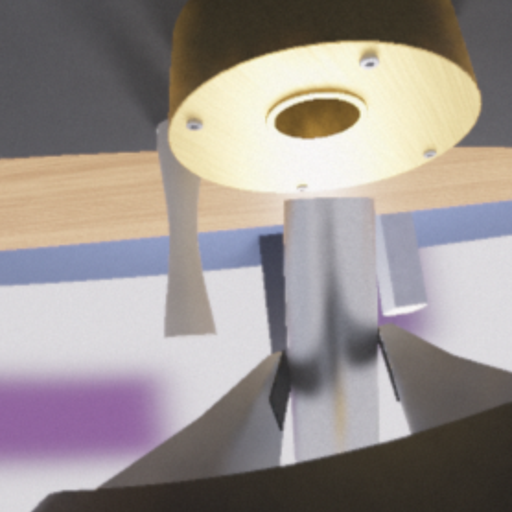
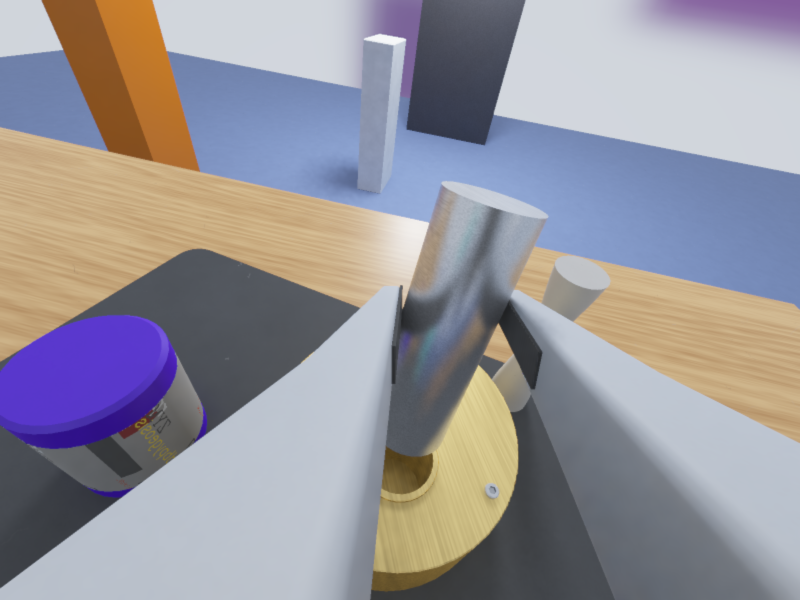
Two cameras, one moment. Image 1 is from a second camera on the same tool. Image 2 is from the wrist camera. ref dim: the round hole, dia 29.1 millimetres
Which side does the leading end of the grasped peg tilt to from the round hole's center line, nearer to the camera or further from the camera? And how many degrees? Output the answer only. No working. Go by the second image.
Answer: 16 degrees nearer
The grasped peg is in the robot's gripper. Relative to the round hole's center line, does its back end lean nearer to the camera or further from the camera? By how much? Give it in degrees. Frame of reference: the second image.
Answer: 16 degrees further
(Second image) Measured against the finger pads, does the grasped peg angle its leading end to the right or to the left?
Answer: left
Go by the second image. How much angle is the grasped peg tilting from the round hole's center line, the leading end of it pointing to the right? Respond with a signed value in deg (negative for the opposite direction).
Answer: -4
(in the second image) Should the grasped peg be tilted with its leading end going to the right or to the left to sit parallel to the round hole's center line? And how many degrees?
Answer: 4 degrees right
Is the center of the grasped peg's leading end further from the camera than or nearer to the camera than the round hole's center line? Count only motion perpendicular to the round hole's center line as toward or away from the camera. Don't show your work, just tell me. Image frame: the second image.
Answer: further
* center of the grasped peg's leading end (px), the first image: x=329, y=199
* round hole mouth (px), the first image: x=317, y=120
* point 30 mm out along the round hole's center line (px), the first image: x=328, y=207
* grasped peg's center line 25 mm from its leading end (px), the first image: x=331, y=280
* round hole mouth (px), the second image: x=399, y=456
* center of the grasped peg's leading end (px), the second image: x=407, y=422
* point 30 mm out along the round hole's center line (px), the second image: x=409, y=422
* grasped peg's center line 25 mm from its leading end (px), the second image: x=427, y=371
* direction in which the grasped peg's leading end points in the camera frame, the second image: [-0.25, 0.85, 0.46]
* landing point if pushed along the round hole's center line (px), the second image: x=398, y=453
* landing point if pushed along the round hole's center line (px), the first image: x=318, y=121
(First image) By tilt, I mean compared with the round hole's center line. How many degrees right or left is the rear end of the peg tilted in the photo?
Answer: 6° left.
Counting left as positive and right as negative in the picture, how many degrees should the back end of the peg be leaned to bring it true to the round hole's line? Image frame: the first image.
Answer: -6°
